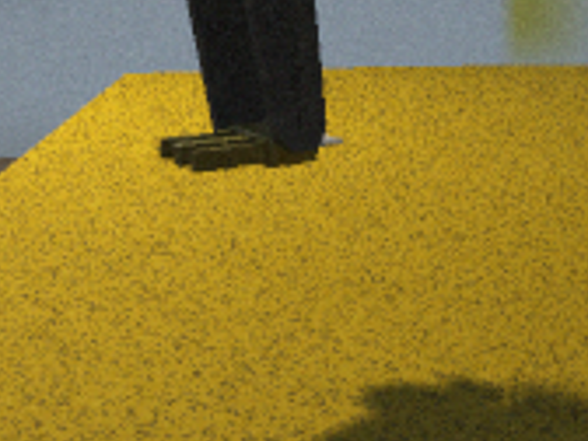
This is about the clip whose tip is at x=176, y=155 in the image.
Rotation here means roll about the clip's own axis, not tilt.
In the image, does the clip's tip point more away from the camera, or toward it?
Toward
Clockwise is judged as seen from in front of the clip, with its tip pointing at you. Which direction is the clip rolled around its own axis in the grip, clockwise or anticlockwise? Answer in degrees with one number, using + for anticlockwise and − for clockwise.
-19
